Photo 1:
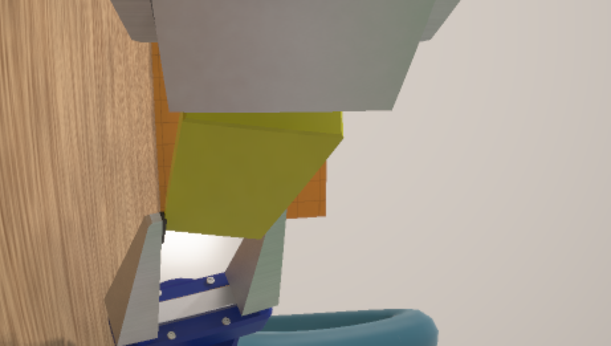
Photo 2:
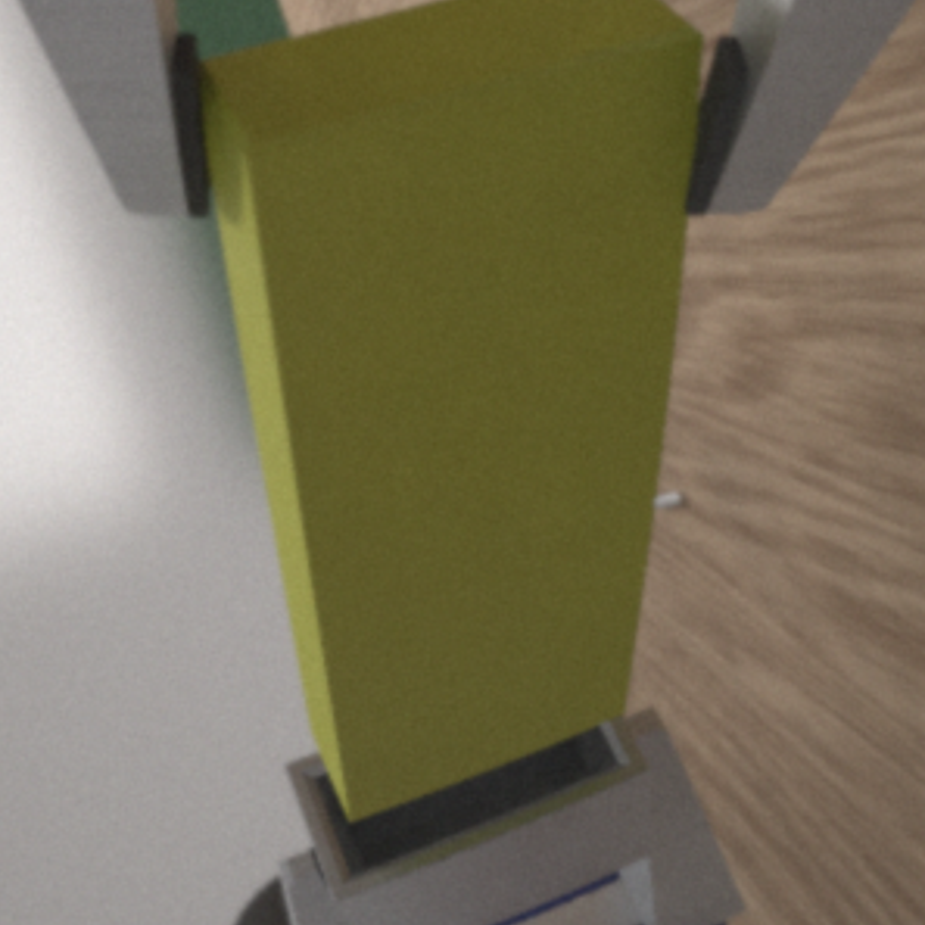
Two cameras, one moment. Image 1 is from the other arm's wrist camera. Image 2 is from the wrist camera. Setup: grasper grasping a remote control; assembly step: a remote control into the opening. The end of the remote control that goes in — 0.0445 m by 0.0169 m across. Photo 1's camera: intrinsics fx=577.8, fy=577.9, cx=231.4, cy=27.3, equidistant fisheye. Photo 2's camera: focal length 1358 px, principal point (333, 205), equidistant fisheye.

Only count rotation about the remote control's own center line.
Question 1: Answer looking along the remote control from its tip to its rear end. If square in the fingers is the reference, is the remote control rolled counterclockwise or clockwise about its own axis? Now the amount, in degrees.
Clockwise, 20°
